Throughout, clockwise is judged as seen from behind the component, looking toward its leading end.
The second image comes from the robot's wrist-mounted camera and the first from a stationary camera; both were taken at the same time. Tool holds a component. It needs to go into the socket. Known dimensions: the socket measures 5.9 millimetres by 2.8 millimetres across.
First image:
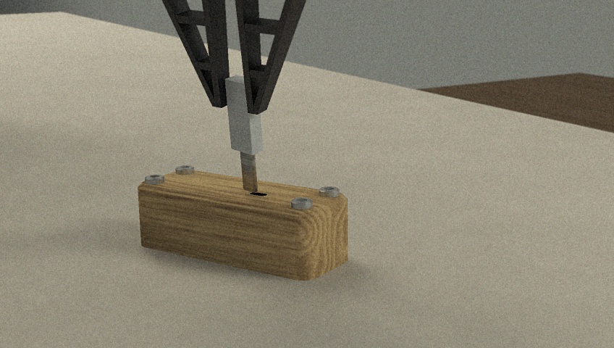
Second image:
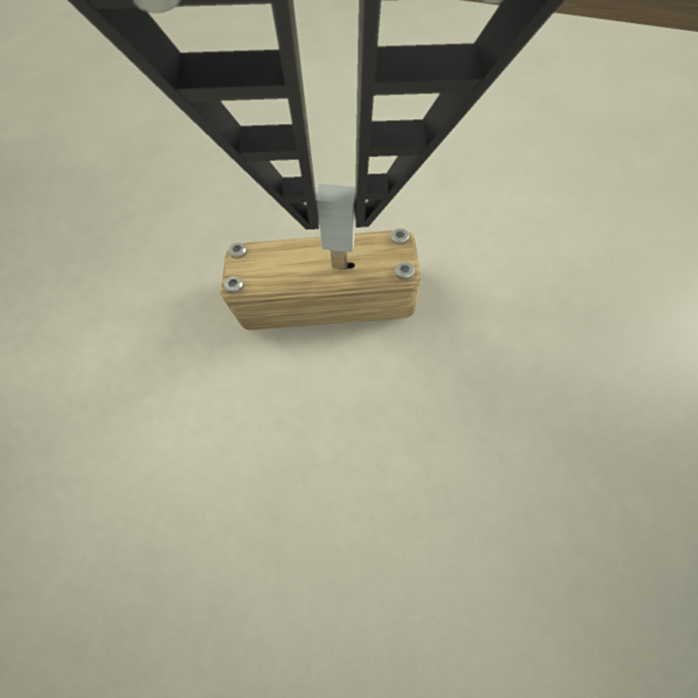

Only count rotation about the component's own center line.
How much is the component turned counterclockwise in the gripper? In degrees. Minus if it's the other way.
-9

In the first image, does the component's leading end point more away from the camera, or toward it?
Away
